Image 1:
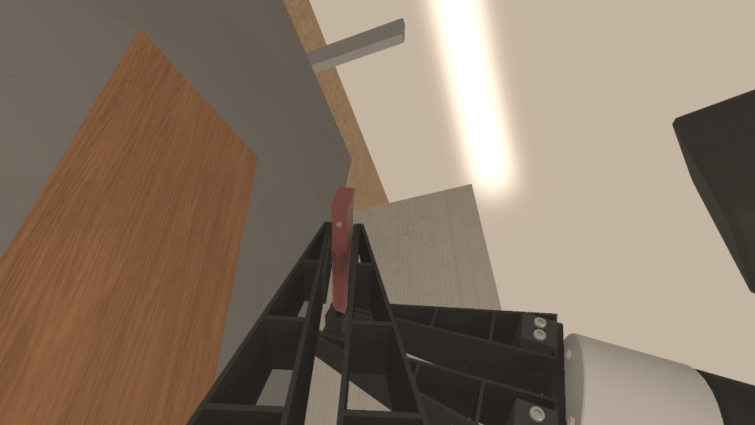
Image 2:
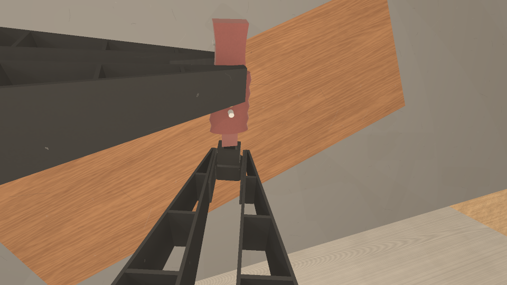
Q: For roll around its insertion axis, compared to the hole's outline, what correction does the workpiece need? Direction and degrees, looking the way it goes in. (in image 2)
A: Clockwise 13.1°
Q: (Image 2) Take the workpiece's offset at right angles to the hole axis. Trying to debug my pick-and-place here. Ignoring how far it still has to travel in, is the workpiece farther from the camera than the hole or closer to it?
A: Closer
